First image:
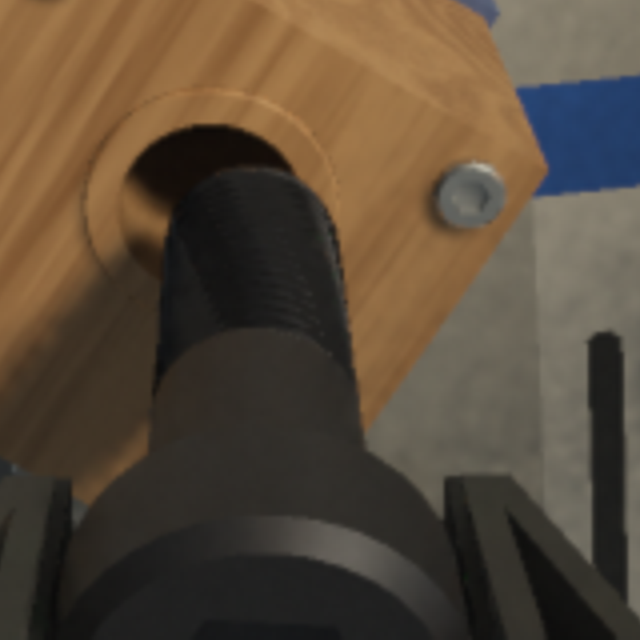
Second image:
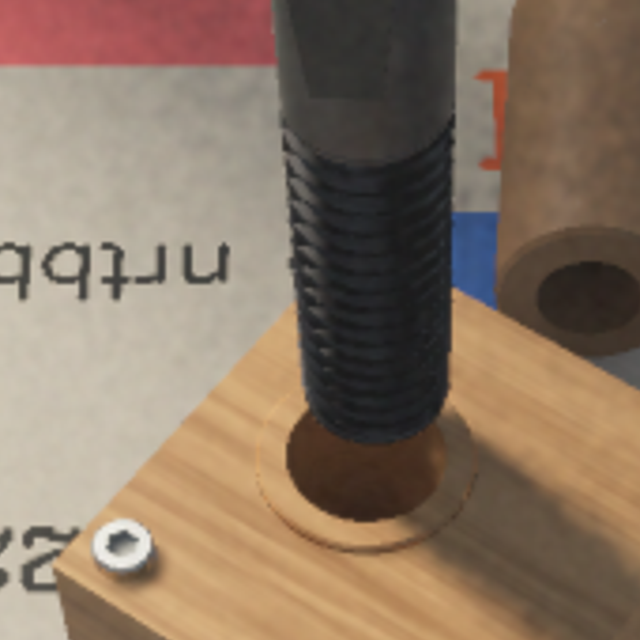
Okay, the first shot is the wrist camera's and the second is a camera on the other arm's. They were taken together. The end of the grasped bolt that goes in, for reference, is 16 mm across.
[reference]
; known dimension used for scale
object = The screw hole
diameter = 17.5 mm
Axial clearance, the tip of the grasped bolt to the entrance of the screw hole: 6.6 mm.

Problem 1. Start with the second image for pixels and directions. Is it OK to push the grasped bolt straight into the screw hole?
Not yet. Shift the grasped bolt 1 mm to the left and 4 mm toward the viewer. Then push it straight in.
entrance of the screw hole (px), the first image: (210, 210)
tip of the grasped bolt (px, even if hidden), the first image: (251, 243)
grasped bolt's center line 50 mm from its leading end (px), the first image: (257, 477)
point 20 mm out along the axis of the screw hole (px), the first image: (210, 292)
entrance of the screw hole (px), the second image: (366, 454)
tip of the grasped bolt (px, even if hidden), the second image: (376, 388)
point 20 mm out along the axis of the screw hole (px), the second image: (368, 332)
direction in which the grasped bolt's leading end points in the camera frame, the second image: [0.03, 0.43, 0.90]
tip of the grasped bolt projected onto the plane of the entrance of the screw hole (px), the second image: (375, 427)
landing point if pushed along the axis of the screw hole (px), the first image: (250, 217)
